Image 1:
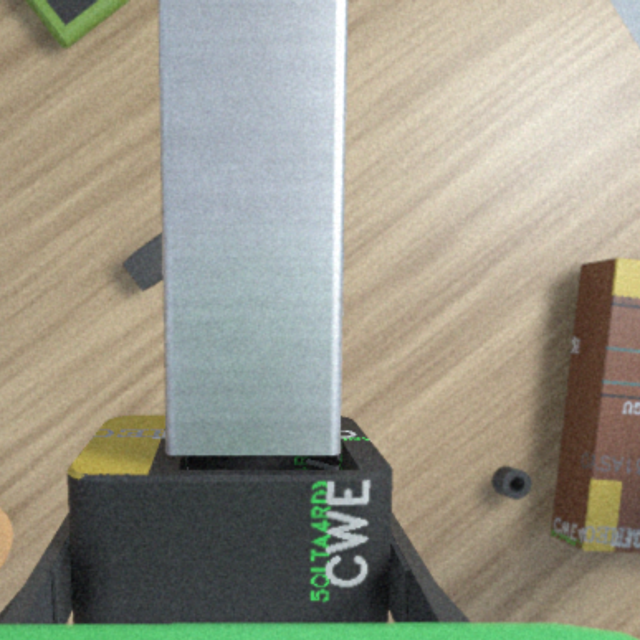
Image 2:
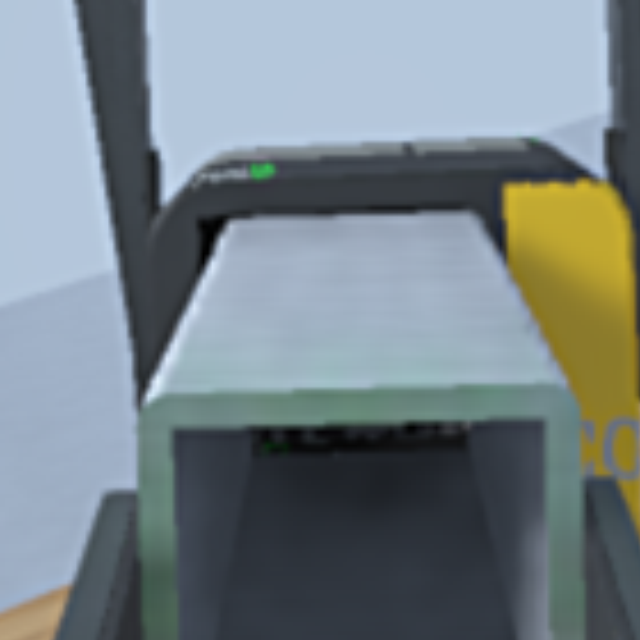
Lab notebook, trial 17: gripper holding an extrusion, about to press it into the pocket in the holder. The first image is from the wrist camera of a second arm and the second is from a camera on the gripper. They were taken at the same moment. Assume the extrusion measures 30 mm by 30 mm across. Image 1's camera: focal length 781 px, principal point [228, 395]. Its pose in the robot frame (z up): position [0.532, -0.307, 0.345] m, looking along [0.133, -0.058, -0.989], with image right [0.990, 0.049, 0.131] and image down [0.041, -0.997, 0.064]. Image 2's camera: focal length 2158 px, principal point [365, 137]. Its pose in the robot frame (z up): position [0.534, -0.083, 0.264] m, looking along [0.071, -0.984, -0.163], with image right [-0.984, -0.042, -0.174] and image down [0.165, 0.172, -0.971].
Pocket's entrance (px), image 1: [265, 448]
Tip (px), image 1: [251, 437]
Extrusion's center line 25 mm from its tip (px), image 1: [251, 303]
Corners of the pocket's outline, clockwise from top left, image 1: [187, 431], [335, 431], [360, 469], [178, 470]
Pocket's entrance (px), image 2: [335, 342]
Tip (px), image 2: [357, 345]
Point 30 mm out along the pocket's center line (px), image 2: [333, 388]
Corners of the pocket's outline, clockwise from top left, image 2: [197, 216], [463, 204], [473, 467], [209, 479]
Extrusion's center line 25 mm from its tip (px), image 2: [358, 386]
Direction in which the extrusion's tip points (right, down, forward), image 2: [-0.01, -0.08, 1.00]
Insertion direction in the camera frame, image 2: [-0.01, -0.06, 1.00]
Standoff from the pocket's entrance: 2.2 mm
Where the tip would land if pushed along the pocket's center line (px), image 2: [357, 342]
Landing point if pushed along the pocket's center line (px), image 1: [251, 448]

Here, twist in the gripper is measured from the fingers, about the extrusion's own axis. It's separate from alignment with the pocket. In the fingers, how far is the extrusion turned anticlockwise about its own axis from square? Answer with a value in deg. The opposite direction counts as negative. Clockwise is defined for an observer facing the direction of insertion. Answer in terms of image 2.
0.0

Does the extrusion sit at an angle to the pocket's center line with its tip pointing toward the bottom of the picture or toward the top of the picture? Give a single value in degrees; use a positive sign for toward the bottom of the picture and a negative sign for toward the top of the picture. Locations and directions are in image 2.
-1.0

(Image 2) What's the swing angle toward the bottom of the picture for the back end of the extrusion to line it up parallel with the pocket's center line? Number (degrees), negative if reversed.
-1.0
